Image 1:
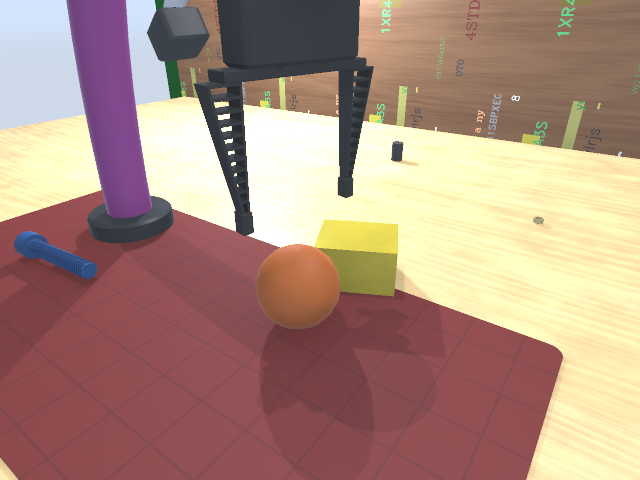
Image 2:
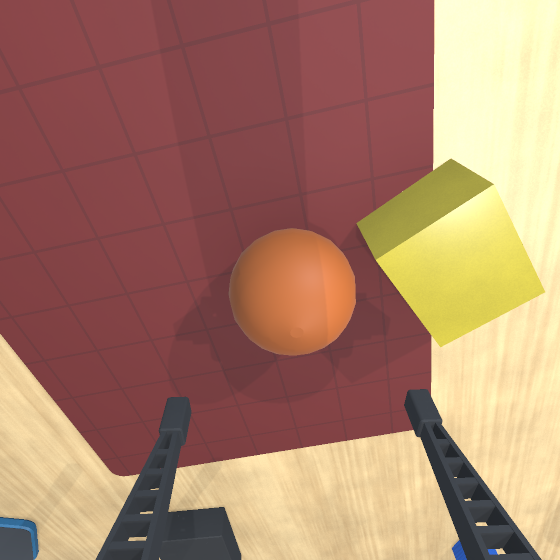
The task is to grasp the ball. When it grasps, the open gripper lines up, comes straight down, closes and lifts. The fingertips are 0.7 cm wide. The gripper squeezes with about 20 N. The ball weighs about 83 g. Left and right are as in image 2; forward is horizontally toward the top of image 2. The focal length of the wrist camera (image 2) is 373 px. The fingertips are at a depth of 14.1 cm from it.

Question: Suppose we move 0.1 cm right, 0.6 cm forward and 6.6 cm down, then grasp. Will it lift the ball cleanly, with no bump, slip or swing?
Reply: Yes.

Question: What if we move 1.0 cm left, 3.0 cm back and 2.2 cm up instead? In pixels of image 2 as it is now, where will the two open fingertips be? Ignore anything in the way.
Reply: [164, 511] and [384, 502]

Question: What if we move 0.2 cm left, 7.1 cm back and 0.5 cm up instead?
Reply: [204, 516] and [378, 508]
